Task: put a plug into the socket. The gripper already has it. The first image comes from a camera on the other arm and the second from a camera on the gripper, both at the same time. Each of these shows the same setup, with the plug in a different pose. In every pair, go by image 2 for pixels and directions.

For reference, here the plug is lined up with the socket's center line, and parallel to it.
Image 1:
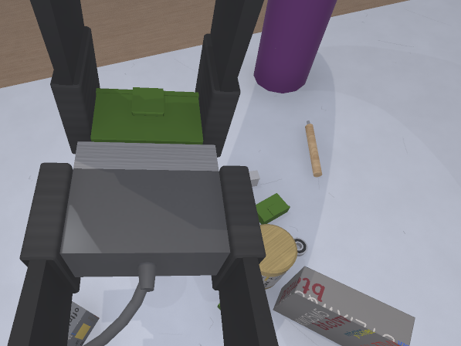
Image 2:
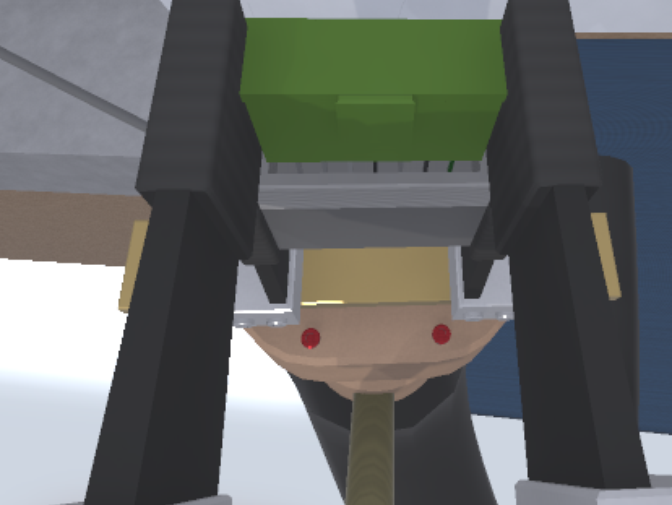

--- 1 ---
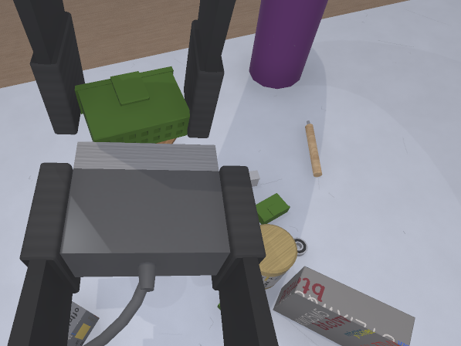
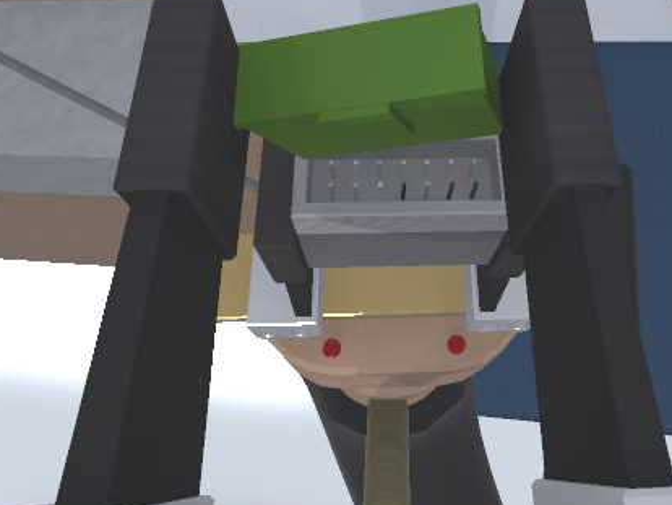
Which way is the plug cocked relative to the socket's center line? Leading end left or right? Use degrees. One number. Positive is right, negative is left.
18.4
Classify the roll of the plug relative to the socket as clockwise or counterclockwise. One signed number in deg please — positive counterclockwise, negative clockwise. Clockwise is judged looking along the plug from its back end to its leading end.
0.0
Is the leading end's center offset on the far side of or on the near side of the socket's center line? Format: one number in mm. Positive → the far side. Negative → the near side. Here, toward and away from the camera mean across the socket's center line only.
3.7
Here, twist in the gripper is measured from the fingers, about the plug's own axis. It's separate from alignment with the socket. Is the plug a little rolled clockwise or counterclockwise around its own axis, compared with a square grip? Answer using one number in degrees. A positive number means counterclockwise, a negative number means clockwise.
1.7
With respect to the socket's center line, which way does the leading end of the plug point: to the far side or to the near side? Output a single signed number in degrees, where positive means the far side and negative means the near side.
11.7
